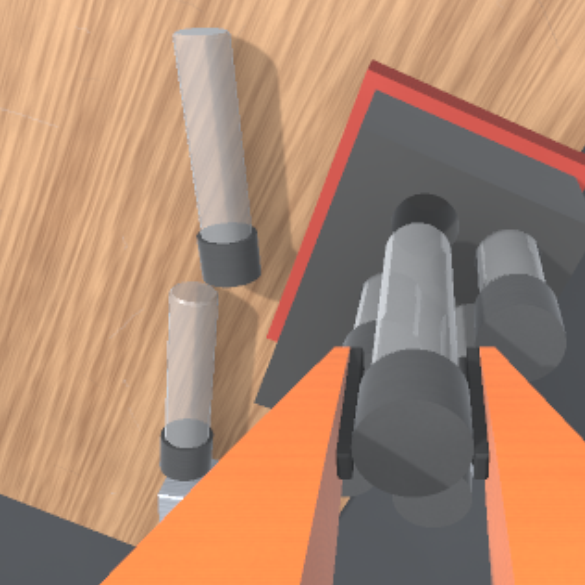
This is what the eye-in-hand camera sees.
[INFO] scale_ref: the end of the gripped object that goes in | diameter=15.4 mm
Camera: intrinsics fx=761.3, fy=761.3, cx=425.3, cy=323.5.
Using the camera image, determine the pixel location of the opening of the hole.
[425, 226]
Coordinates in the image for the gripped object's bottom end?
[418, 252]
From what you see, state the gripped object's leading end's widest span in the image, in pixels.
59 px
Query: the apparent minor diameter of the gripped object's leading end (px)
54 px
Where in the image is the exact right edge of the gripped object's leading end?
[447, 254]
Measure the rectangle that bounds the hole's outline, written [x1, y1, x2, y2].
[391, 193, 459, 257]
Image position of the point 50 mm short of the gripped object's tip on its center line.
[415, 365]
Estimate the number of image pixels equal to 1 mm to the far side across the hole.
3.8
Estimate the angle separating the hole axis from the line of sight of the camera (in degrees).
22°
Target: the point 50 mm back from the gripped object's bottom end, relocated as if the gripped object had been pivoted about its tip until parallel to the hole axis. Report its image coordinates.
[406, 366]
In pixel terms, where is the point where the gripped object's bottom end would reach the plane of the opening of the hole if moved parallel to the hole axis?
[420, 234]
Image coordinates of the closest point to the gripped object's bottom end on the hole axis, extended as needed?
[423, 243]
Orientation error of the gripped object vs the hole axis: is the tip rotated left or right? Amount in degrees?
left, 2°
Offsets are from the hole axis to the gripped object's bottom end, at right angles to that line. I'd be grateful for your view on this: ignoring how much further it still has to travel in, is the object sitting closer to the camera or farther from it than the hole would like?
farther
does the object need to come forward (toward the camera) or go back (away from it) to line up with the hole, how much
forward, 2 mm
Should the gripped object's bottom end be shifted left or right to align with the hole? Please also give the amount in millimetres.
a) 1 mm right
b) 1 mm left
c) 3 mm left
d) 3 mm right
a
